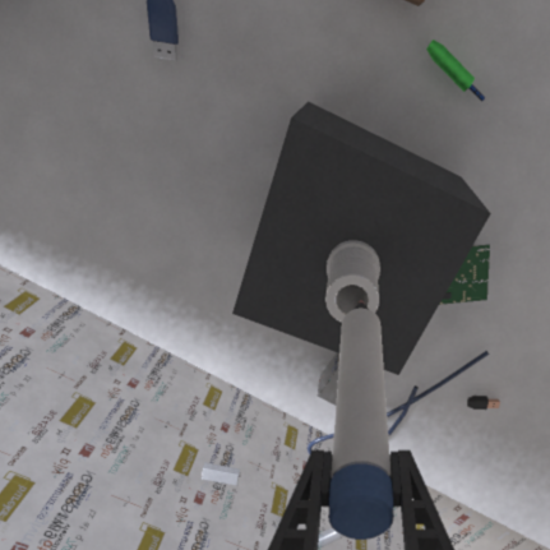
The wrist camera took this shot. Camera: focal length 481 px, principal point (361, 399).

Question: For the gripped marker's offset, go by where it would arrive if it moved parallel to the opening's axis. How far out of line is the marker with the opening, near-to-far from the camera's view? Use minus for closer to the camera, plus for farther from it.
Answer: -16.1 mm

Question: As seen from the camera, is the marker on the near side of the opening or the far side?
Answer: near

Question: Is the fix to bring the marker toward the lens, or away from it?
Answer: Away from the lens, 16.1 mm.

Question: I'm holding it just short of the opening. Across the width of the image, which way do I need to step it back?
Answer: To the left.

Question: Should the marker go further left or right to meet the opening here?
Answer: left

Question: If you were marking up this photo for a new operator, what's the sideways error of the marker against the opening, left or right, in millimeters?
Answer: Right, 4.4 mm
